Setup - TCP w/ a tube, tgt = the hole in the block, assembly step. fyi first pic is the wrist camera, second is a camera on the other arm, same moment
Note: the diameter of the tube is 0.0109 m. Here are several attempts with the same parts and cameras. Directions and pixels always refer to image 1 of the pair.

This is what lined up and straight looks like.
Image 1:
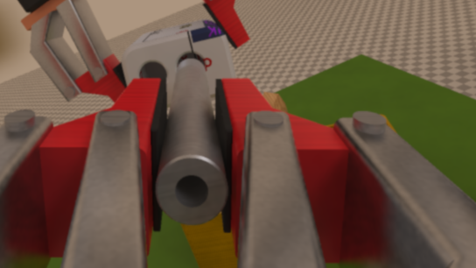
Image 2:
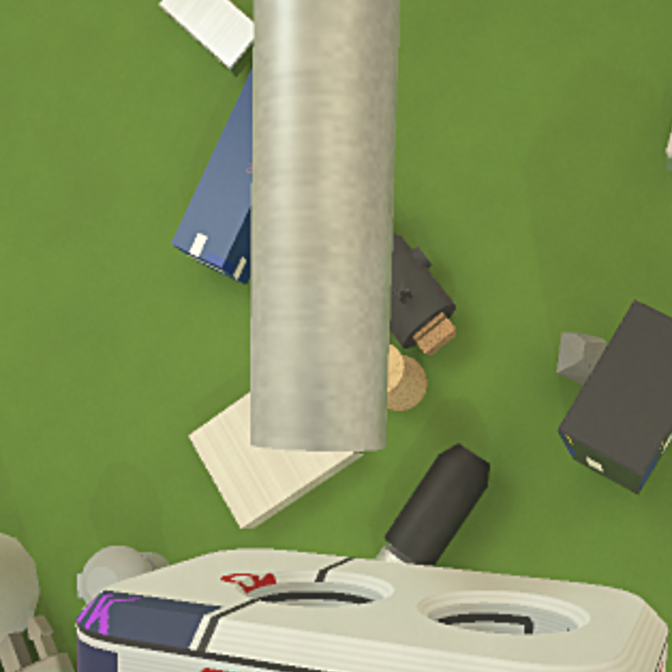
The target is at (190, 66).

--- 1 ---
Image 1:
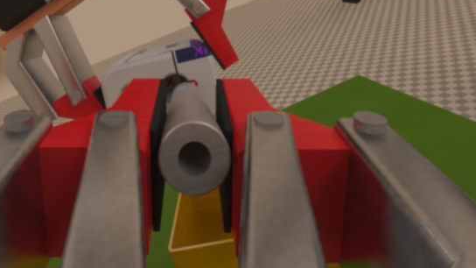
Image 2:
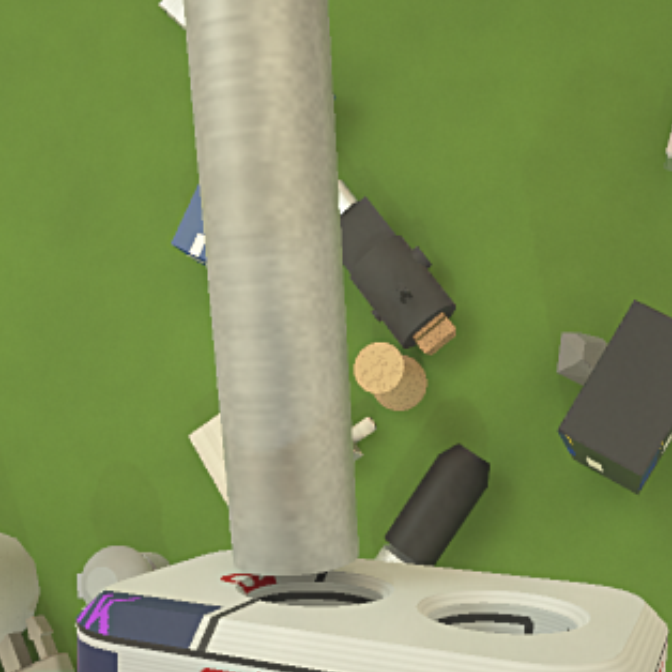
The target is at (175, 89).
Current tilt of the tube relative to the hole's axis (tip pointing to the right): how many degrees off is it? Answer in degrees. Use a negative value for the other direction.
-1
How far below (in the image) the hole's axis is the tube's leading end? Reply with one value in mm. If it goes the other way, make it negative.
2.5
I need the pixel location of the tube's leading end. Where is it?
(186, 97)
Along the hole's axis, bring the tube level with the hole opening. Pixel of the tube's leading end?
(186, 96)

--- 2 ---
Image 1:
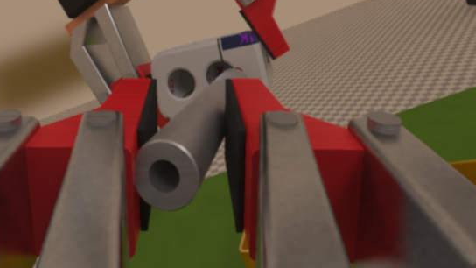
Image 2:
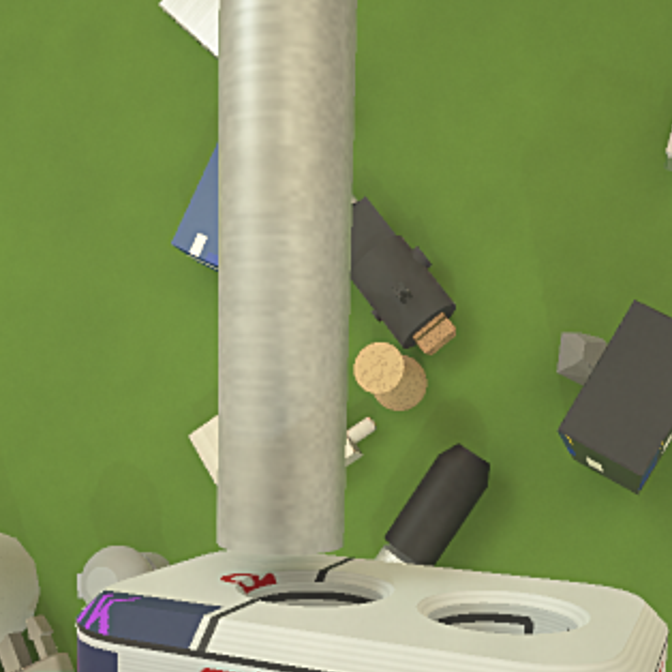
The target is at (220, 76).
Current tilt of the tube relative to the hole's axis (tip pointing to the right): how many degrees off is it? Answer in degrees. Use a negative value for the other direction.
0
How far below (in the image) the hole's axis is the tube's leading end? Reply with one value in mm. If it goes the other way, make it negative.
1.8
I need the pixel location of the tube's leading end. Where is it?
(233, 83)
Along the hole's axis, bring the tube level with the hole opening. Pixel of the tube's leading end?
(234, 82)

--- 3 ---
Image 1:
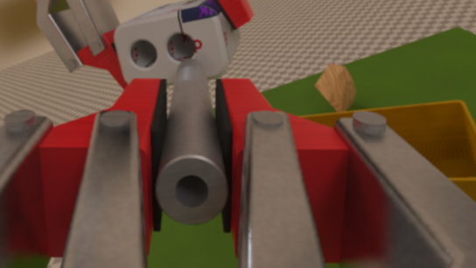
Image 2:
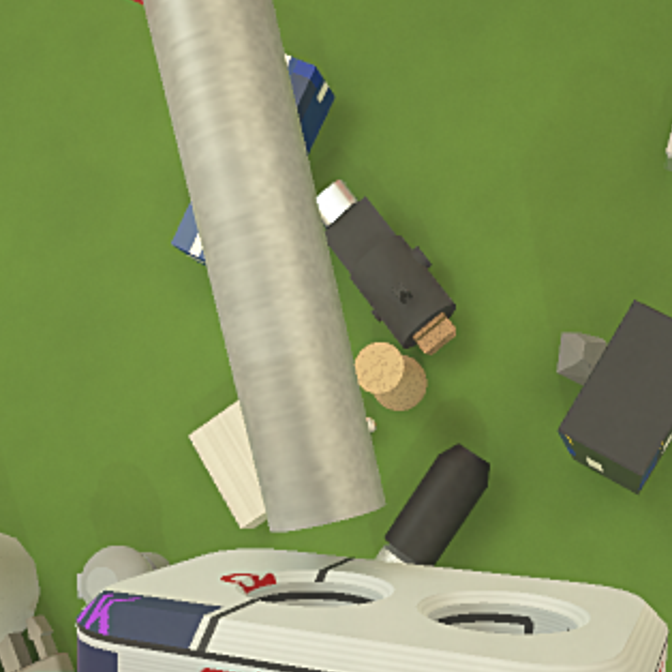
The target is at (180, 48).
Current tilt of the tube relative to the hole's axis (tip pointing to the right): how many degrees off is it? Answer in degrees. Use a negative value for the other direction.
-13
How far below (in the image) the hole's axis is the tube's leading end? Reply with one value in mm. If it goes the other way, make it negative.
8.0
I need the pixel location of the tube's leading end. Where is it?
(190, 73)
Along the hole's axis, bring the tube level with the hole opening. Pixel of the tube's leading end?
(193, 69)

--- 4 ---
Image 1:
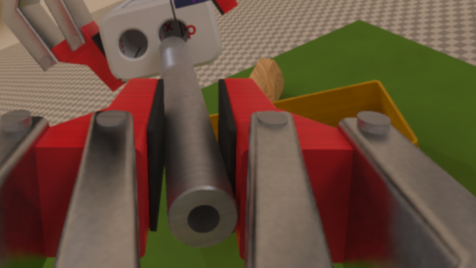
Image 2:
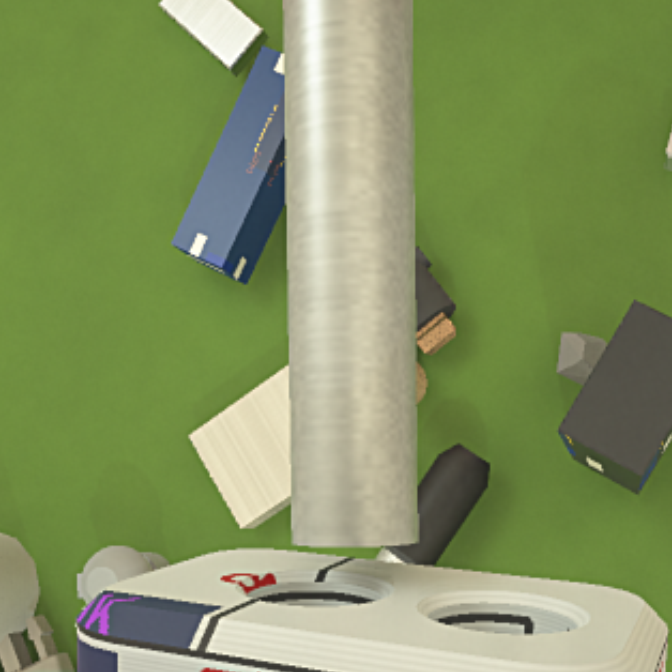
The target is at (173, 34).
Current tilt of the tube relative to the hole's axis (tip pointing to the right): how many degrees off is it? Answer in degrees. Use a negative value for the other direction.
-6
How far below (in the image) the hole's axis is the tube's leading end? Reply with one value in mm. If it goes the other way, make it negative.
5.3
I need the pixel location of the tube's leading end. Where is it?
(173, 50)
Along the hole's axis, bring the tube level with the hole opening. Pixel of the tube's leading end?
(173, 48)
